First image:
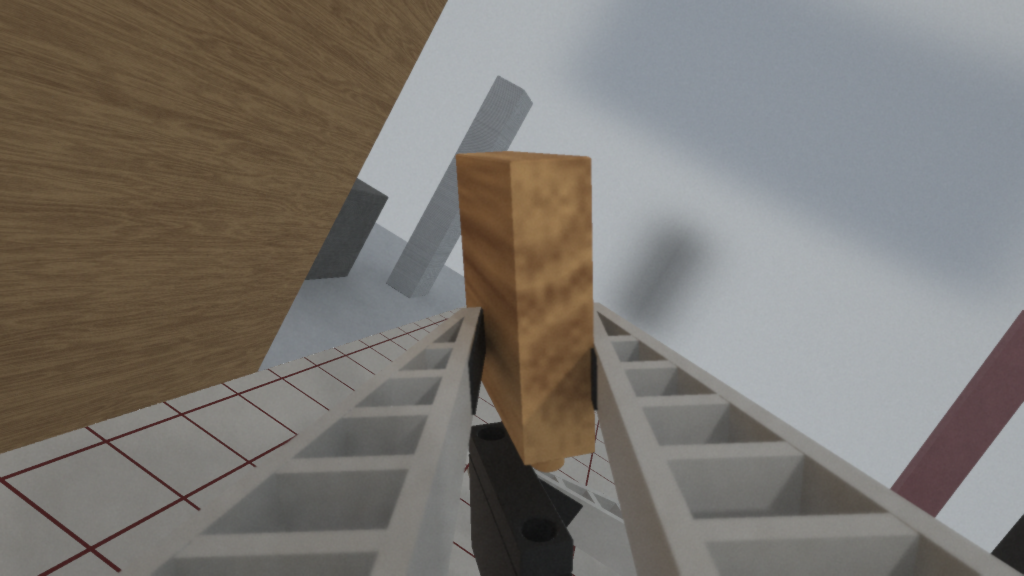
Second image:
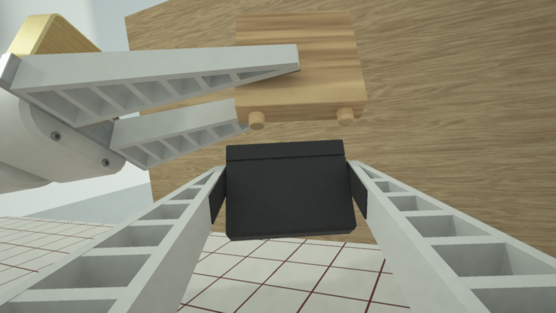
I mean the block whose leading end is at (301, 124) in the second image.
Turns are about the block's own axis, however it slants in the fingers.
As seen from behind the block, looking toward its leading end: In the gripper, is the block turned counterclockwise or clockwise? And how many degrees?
15° counterclockwise
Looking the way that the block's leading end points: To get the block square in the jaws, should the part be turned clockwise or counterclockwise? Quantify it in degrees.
15° clockwise
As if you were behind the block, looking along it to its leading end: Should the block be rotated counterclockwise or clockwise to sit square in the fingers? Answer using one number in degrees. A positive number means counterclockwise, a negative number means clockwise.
-15
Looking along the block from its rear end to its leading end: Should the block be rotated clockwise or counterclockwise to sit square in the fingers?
Clockwise
